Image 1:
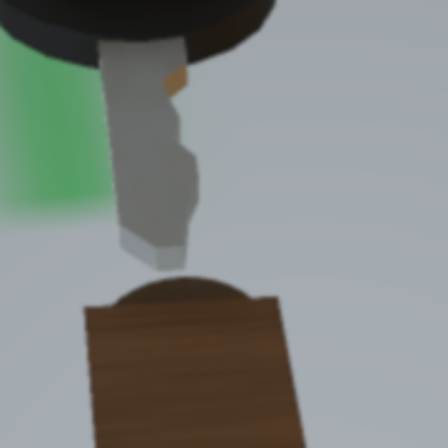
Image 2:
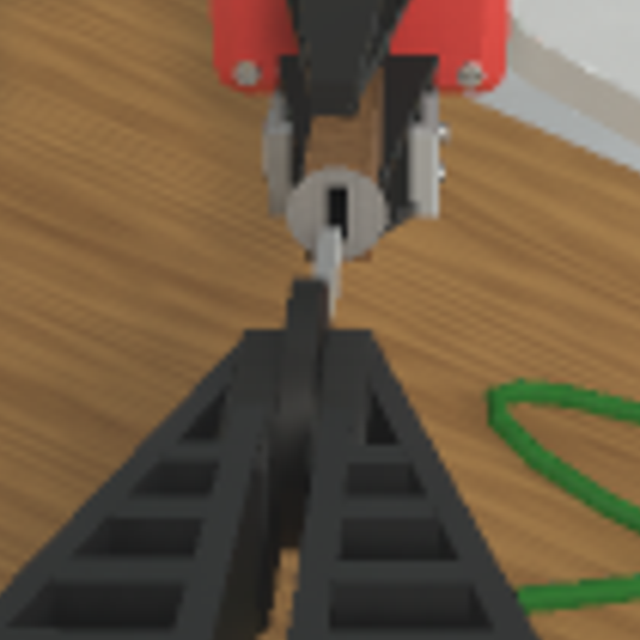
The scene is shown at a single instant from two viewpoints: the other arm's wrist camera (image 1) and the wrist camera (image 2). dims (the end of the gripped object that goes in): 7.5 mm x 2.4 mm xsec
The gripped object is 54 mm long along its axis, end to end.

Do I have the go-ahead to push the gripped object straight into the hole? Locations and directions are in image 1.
Yes. It's lined up and straight, so slide it straight in.

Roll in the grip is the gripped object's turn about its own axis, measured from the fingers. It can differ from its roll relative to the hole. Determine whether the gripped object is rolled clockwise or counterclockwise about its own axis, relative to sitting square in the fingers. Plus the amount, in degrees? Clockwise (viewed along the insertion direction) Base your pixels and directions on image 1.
0°
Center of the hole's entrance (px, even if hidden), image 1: (182, 346)
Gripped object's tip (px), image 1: (170, 259)
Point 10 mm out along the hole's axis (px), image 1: (170, 255)
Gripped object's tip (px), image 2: (331, 244)
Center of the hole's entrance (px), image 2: (337, 213)
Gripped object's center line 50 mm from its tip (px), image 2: (299, 460)
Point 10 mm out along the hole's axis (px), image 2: (332, 246)
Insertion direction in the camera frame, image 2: [-0.01, -0.26, 0.97]
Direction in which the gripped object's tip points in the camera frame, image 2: [-0.01, -0.26, 0.97]
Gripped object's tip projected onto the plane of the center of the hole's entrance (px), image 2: (336, 213)
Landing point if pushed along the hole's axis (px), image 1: (181, 345)
